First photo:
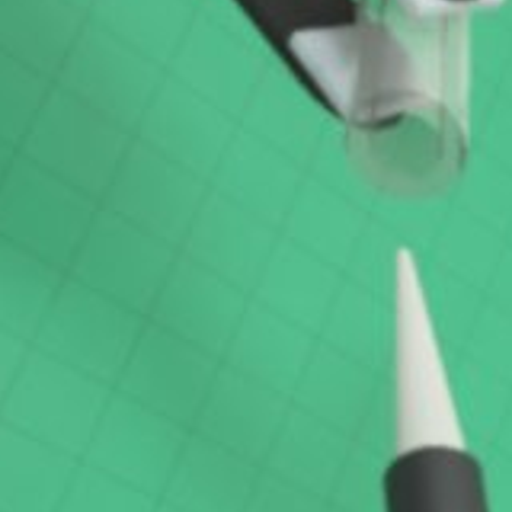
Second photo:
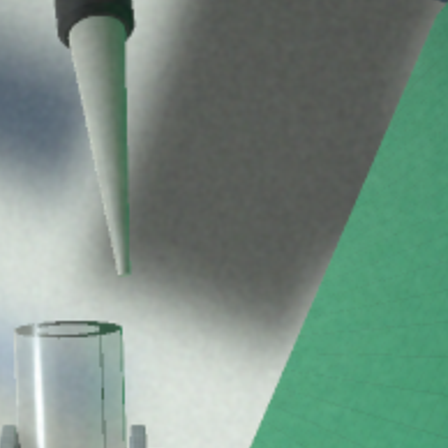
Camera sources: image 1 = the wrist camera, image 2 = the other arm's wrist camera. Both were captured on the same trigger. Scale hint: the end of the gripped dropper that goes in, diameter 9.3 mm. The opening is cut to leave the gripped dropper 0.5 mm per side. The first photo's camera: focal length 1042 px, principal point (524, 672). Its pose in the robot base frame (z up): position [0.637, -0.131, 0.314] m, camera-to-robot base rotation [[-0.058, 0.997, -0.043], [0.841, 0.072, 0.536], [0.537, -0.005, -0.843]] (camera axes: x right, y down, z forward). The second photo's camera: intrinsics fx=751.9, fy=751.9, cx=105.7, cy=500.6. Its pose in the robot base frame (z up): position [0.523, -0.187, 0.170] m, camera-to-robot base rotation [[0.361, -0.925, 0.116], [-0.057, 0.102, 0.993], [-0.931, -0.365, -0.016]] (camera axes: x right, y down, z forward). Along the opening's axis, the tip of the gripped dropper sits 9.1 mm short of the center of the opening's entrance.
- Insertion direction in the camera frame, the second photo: [0.03, 1.00, 0.08]
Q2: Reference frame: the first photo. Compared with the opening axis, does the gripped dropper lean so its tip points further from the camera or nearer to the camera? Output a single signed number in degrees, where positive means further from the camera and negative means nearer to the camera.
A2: 1
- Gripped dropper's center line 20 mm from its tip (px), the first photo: (416, 357)
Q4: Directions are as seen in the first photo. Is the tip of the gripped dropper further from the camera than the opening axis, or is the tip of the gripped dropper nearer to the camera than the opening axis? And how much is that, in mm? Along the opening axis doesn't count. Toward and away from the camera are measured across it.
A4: 10.5 mm further
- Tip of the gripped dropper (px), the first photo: (403, 254)
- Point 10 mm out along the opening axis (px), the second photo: (65, 264)
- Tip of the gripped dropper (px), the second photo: (124, 275)
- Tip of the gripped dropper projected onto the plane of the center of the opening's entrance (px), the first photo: (405, 212)
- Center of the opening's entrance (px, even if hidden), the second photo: (68, 329)
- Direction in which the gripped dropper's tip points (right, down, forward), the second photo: [0.11, 0.99, -0.03]
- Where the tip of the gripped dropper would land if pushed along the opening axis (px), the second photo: (126, 332)
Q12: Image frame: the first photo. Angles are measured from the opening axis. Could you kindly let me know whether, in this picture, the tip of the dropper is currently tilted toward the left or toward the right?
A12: The tip is tilted toward the left.
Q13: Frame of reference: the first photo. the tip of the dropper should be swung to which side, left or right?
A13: right
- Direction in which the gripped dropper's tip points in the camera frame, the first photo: [-0.15, -0.87, 0.46]
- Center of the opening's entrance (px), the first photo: (405, 147)
